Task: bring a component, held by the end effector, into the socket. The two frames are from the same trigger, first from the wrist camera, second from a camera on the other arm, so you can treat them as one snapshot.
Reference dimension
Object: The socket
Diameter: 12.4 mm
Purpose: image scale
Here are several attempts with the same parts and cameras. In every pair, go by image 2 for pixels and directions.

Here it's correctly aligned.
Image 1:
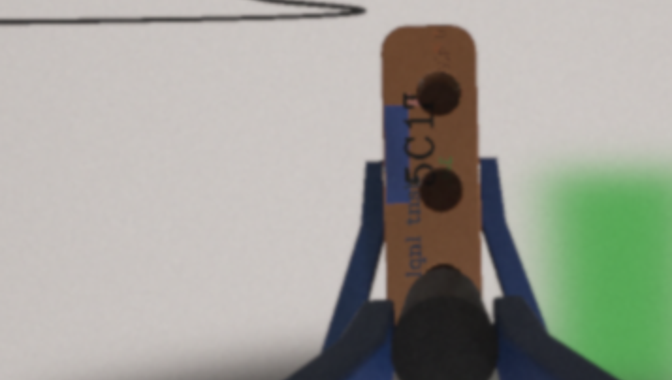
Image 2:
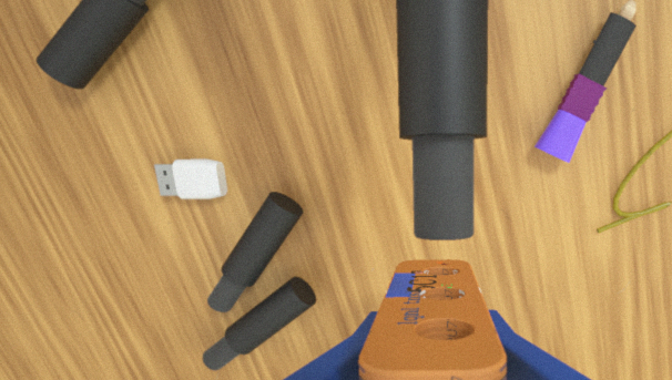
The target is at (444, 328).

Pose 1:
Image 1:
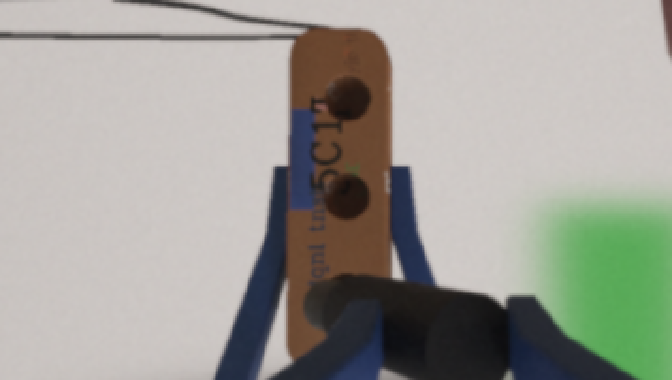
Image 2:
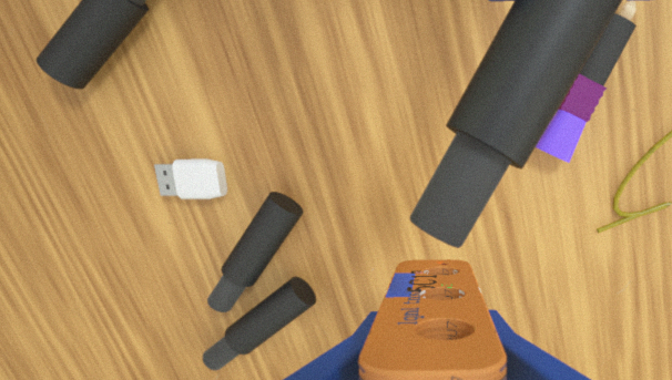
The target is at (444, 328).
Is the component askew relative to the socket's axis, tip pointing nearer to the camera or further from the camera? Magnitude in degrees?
1° further
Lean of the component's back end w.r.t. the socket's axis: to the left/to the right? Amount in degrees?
30° right
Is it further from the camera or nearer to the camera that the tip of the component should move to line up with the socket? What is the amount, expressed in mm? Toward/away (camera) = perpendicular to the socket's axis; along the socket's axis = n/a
0.1 mm further
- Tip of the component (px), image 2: (434, 233)
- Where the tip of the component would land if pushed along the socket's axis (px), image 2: (435, 328)
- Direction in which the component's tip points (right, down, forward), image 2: [-0.49, 0.86, 0.15]
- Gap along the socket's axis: 20.0 mm

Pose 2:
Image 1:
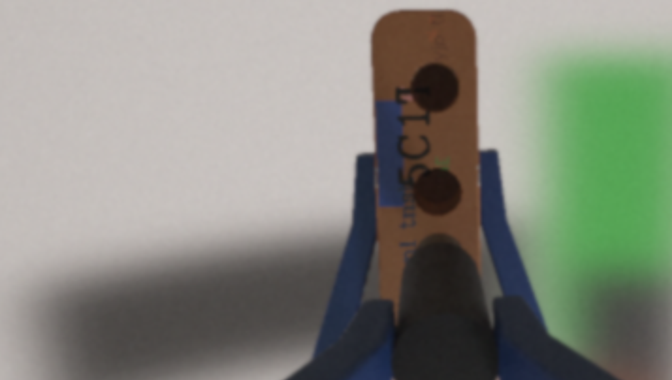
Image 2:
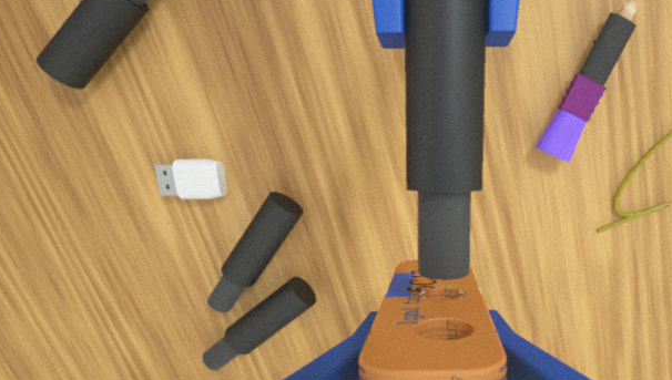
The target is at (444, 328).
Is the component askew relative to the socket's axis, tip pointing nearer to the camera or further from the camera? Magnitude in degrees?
2° further
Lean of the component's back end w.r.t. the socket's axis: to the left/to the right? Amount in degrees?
1° right
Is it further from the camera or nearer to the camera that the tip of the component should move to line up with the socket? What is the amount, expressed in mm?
11.7 mm nearer
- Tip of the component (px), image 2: (443, 273)
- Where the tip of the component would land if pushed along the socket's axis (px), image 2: (444, 310)
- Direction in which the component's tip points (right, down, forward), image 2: [0.00, 0.98, 0.18]
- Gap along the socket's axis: 8.9 mm

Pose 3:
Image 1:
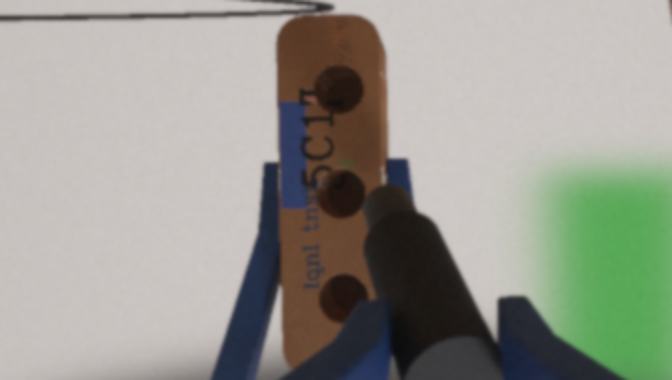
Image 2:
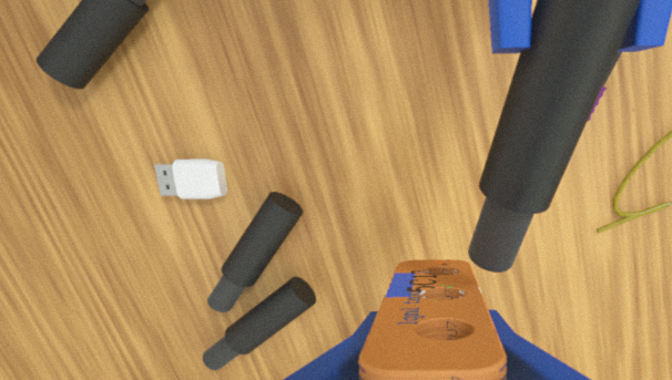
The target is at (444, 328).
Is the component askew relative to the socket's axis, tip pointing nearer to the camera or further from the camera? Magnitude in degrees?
26° further
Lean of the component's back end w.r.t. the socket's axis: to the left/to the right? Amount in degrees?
15° right
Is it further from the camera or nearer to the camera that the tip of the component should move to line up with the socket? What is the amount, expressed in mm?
23.8 mm nearer
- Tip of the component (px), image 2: (489, 257)
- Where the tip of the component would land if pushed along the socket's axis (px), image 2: (489, 296)
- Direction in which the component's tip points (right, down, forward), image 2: [-0.21, 0.80, 0.56]
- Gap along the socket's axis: 10.2 mm

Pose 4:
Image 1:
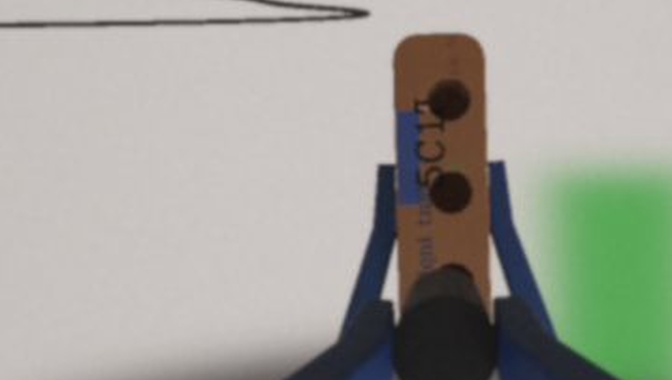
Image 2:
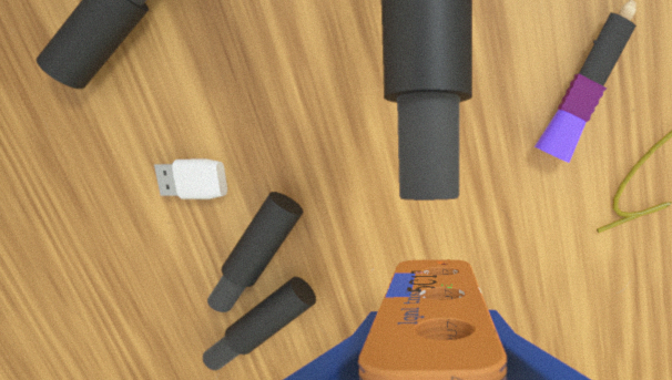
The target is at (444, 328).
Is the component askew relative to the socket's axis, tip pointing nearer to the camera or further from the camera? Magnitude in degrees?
0°
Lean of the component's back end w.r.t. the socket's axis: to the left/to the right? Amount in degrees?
0°
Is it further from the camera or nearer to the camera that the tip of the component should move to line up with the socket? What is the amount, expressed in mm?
0.6 mm nearer
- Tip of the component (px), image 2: (429, 198)
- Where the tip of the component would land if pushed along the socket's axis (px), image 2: (431, 327)
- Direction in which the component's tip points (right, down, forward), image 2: [0.01, 0.99, 0.15]
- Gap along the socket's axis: 26.9 mm
